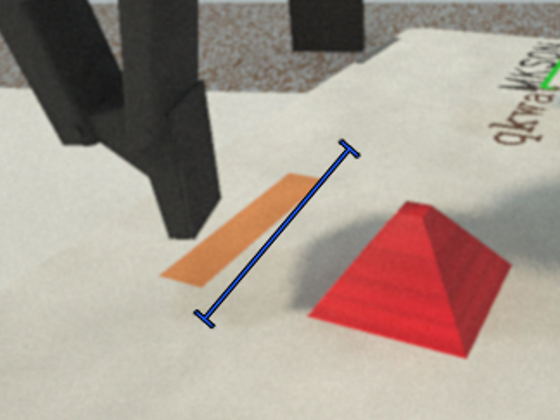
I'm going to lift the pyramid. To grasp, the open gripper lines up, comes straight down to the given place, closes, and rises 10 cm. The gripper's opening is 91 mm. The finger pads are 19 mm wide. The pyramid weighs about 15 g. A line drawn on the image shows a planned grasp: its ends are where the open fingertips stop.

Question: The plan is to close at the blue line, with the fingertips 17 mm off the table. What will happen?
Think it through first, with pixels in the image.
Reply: Open fingertips: (204, 319) and (349, 148)
Way in: clear.
Between the pads: nothing. They close 15 mm to the side of it.
Answer: The fingers miss it, and close on air.
